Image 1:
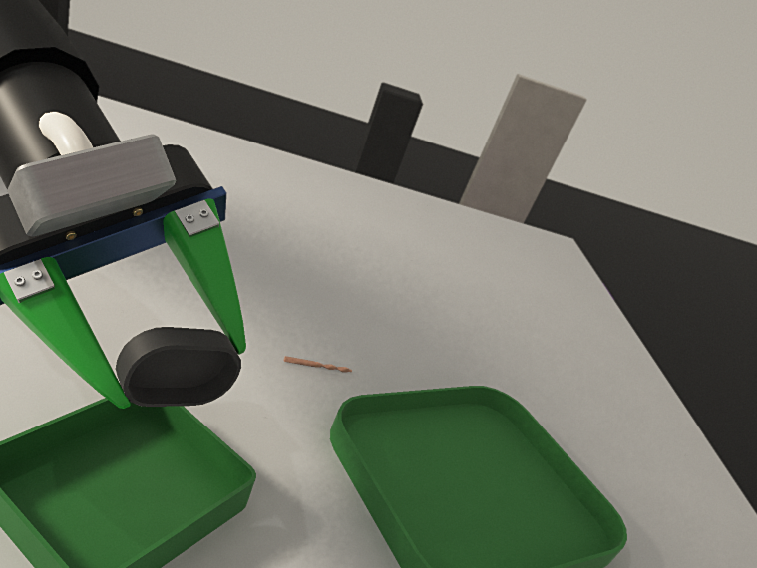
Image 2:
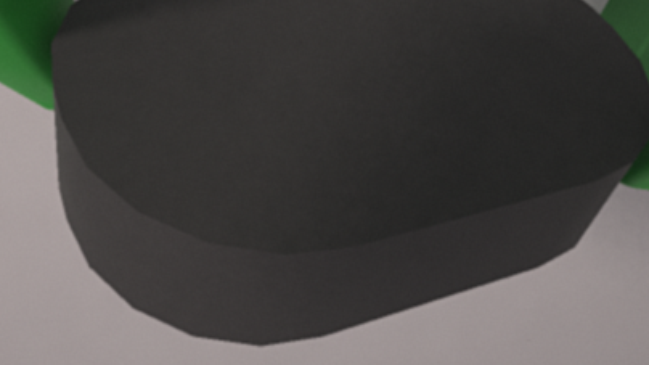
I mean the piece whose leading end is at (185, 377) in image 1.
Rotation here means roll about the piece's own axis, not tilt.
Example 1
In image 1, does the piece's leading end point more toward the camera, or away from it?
toward
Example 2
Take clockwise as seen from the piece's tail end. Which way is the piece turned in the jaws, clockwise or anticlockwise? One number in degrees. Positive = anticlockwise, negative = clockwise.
+30
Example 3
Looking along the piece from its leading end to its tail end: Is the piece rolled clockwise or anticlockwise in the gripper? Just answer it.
clockwise
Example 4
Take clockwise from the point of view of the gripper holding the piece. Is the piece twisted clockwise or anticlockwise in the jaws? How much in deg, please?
anticlockwise, 30°
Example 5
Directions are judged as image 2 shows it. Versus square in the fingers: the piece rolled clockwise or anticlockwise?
anticlockwise
